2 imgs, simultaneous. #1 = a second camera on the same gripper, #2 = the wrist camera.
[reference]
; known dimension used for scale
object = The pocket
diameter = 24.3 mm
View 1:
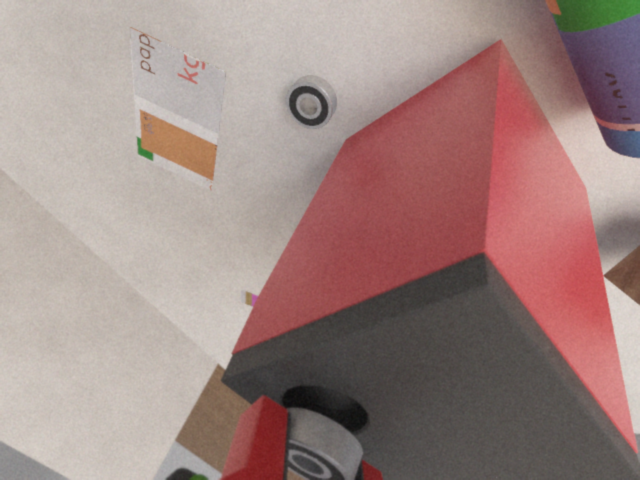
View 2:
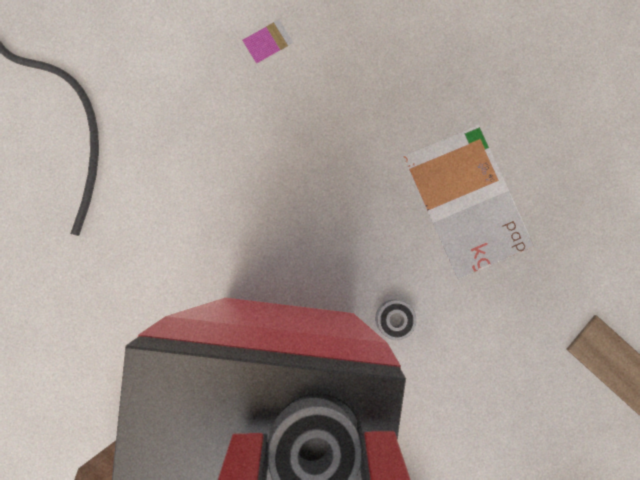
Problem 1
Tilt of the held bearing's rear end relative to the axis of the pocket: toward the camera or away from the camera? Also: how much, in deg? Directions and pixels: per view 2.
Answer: 8° toward

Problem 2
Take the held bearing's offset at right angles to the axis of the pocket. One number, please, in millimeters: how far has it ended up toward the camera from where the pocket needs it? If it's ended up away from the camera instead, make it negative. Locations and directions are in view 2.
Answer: +1 mm

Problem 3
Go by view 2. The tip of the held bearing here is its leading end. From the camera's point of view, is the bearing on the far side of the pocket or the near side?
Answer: The near side

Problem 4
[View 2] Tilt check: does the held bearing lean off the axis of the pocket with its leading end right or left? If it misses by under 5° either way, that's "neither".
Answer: Left

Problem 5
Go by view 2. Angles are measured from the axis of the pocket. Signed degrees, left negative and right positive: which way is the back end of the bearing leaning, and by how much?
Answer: +6°

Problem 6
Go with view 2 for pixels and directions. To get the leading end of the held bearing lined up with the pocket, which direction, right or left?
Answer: Right
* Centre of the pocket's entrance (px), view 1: (323, 412)
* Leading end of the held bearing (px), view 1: (320, 435)
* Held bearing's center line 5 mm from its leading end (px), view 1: (312, 453)
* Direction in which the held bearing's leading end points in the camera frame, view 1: [0.39, -0.61, 0.69]
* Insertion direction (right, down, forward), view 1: [0.22, -0.62, 0.75]
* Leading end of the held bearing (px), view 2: (312, 443)
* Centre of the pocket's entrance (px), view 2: (317, 437)
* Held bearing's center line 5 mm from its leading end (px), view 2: (314, 451)
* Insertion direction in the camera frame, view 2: [-0.02, -0.06, 1.00]
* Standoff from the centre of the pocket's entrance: 5 mm
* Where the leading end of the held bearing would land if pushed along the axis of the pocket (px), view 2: (312, 433)
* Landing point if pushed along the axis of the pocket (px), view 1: (324, 416)

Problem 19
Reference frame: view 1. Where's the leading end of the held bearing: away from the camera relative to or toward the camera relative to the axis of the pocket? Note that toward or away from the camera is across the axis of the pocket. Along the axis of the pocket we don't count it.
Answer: Away

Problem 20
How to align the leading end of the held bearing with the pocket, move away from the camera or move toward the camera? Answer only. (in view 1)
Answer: Toward

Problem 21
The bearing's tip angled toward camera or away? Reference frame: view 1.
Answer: toward

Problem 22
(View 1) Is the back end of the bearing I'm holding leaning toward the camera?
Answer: No.
